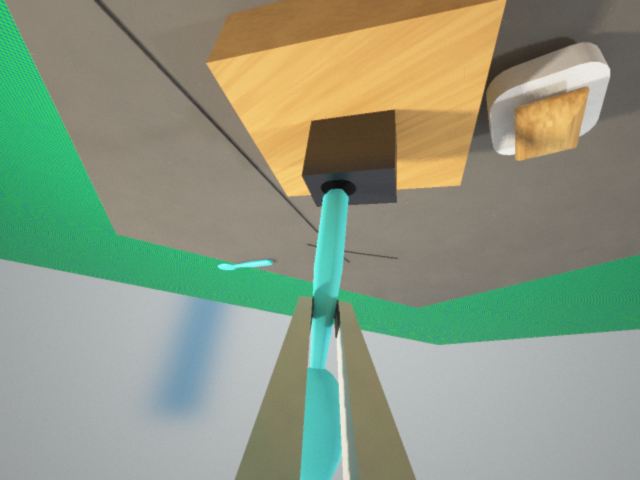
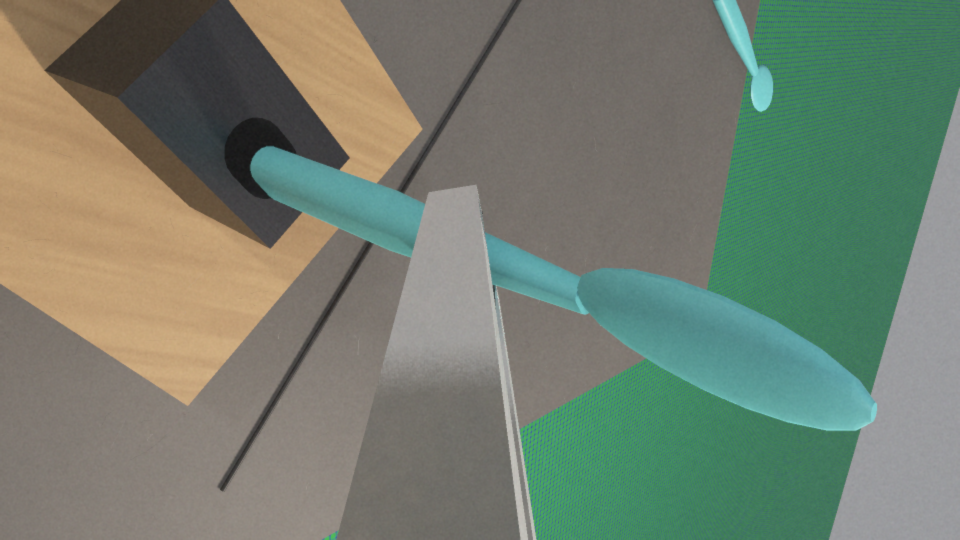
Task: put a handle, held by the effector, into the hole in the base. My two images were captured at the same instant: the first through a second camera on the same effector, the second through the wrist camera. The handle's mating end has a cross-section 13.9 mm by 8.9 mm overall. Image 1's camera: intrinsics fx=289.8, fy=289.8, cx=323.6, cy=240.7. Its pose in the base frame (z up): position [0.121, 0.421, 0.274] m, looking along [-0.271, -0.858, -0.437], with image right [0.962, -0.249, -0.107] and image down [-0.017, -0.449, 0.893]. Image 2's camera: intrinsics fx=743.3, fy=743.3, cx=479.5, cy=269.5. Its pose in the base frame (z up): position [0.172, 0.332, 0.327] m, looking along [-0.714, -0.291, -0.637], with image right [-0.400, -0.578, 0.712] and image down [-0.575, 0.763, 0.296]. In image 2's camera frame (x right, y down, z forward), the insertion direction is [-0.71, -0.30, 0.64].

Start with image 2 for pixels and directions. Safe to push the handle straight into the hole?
Yes. It's lined up and straight, so push it straight in.
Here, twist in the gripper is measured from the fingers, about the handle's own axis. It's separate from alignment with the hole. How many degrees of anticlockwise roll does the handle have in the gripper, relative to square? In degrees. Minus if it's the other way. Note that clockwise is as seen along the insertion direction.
21
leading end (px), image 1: (336, 192)
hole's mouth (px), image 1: (338, 188)
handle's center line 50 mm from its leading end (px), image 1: (327, 277)
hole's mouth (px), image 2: (262, 159)
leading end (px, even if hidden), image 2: (266, 170)
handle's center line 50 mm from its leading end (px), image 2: (410, 227)
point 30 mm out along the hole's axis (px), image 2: (339, 188)
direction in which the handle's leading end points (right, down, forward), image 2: [-0.71, -0.30, 0.64]
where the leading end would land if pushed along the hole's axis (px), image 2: (257, 166)
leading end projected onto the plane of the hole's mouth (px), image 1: (337, 186)
